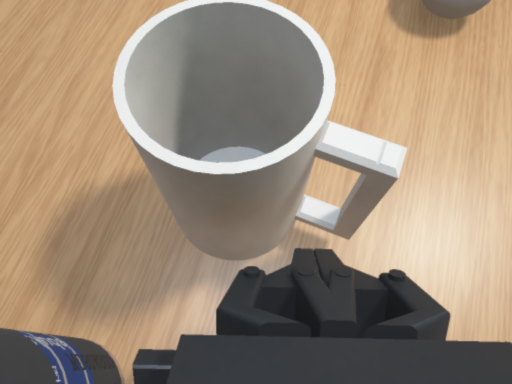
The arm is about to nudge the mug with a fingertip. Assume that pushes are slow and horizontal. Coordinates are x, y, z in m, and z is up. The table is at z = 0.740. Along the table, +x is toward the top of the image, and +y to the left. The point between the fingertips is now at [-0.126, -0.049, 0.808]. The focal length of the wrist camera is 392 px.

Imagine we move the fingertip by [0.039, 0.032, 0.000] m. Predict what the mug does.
It slides, and turns clockwise by about 30° (seen from above).
